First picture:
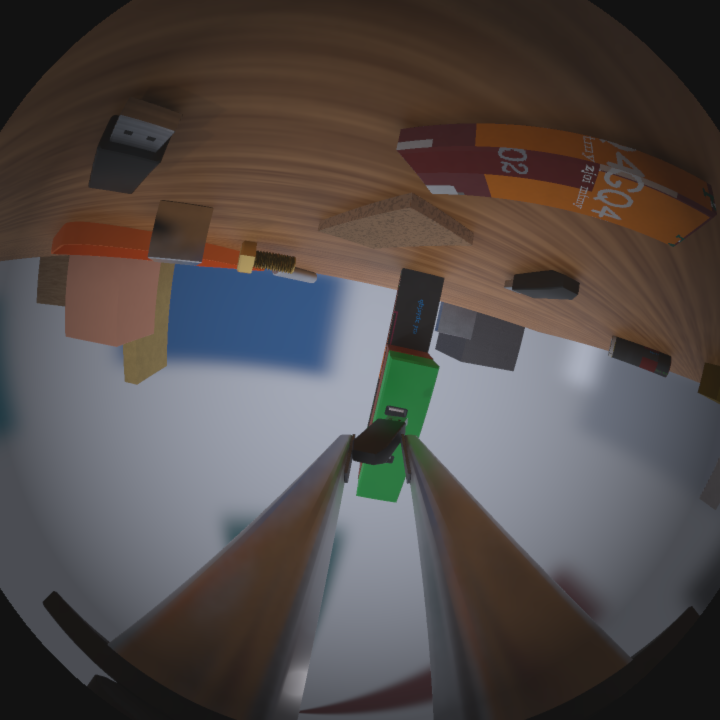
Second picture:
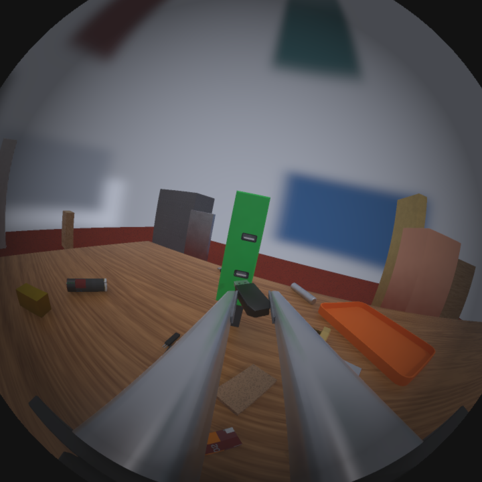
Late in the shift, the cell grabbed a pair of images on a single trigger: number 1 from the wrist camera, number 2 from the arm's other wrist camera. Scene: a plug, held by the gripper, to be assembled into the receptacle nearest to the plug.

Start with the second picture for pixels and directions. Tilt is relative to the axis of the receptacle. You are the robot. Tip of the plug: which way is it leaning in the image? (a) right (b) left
b
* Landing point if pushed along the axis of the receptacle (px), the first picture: (396, 409)
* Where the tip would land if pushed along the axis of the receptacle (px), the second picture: (241, 276)
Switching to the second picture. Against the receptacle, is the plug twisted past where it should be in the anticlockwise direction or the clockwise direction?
anticlockwise
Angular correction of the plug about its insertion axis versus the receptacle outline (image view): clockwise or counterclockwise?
clockwise
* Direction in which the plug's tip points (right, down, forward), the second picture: [-0.28, -0.19, 0.94]
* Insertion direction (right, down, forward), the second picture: [0.06, -0.13, 0.99]
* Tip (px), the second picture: (240, 282)
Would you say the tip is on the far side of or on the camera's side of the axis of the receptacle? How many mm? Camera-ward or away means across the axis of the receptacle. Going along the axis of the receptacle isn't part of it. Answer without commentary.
Far side, 2.1 mm
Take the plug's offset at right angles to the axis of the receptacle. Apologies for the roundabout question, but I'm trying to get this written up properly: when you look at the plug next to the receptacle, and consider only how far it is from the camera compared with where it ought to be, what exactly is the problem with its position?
It's too far from the camera
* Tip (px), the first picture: (397, 420)
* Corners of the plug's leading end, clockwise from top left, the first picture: (388, 415), (407, 417), (407, 425), (387, 422)
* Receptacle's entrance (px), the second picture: (241, 274)
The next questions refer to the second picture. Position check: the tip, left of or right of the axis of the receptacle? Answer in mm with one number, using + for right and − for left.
0.5
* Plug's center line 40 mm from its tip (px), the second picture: (256, 305)
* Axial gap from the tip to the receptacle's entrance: 17.3 mm
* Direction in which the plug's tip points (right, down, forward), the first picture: [0.41, -0.12, 0.90]
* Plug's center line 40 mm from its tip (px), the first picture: (372, 448)
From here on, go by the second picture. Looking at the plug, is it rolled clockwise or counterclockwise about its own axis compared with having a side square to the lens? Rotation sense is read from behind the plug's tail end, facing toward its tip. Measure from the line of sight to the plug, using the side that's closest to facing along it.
Clockwise
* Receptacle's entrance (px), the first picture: (396, 412)
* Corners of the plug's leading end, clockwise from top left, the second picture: (233, 281), (246, 279), (246, 284), (233, 285)
